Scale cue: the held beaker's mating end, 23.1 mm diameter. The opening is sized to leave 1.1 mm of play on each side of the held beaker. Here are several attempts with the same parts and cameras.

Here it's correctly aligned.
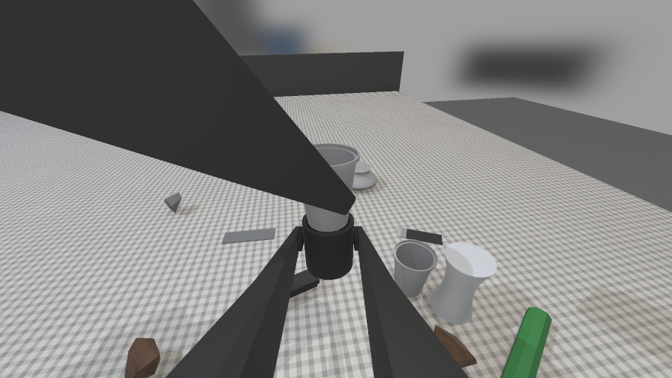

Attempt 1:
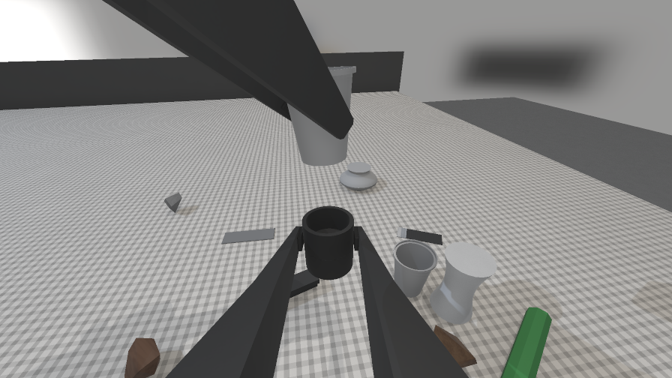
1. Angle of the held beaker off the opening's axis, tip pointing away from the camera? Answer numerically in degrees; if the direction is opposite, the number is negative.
0
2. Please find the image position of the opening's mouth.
[327, 219]

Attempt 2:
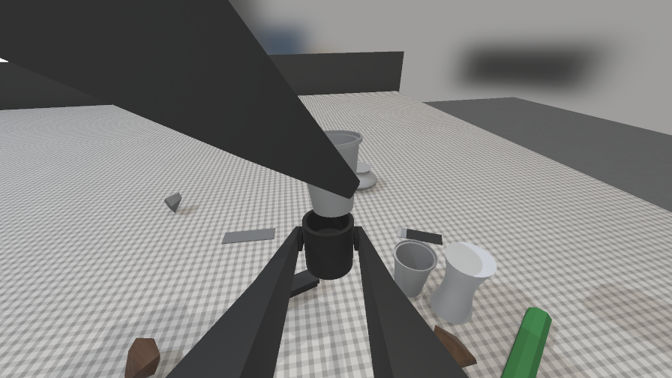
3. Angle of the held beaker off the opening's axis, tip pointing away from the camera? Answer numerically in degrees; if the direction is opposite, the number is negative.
-3
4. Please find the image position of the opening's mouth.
[327, 219]

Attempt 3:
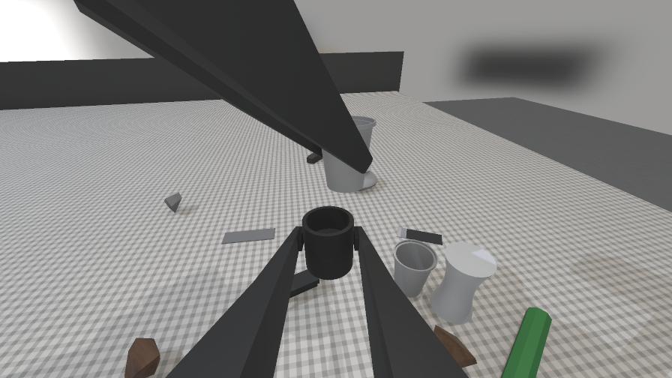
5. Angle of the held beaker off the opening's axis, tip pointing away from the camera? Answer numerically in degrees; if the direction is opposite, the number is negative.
-2
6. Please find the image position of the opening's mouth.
[327, 219]

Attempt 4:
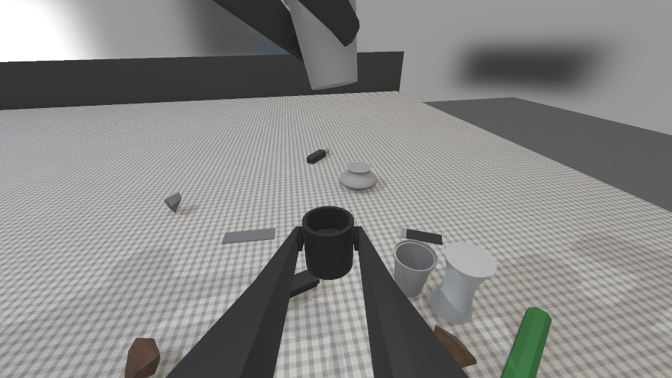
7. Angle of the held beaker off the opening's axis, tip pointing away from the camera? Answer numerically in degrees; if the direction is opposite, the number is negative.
-9
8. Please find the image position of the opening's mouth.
[327, 219]

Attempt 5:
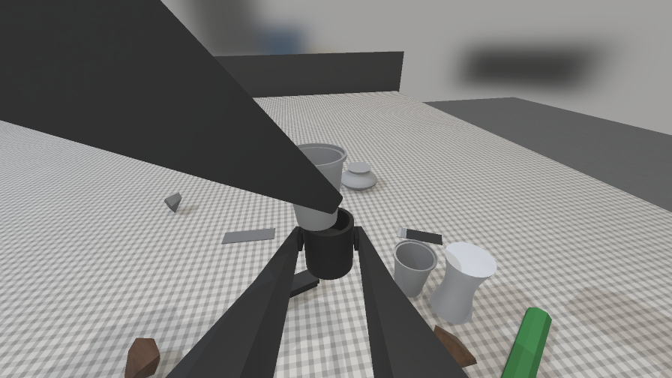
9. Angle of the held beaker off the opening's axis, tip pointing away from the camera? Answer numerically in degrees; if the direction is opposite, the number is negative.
0
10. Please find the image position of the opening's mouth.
[327, 219]

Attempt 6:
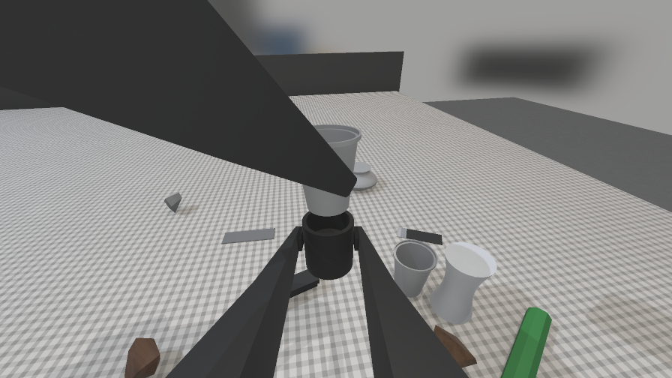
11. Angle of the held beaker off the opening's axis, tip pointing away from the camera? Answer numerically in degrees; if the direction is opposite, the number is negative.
0
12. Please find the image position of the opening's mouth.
[327, 219]

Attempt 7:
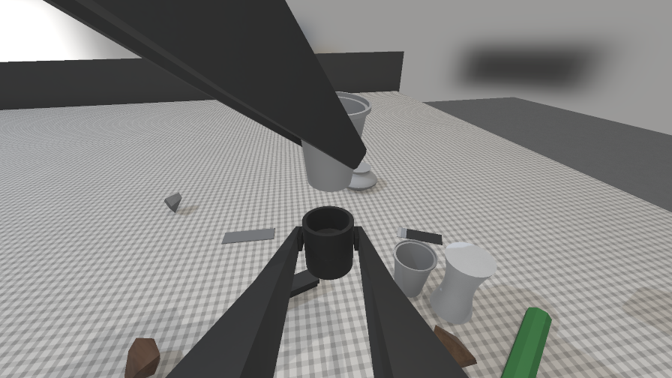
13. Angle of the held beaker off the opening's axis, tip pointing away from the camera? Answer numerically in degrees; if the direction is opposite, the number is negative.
8
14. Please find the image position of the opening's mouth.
[327, 219]
